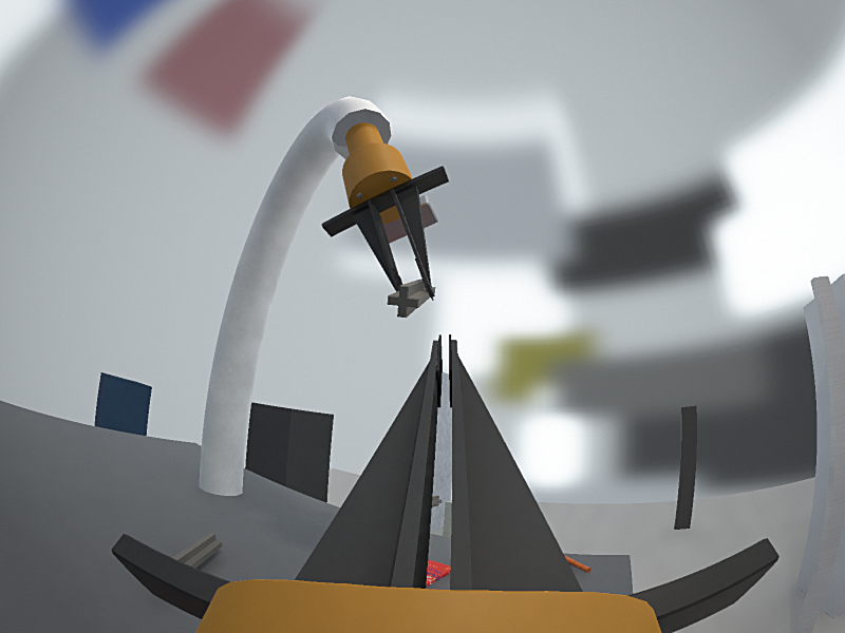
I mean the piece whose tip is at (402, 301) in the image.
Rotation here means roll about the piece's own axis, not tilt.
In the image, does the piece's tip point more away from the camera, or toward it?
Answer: toward
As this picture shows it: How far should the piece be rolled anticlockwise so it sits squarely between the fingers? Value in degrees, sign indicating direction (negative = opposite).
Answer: 29.4
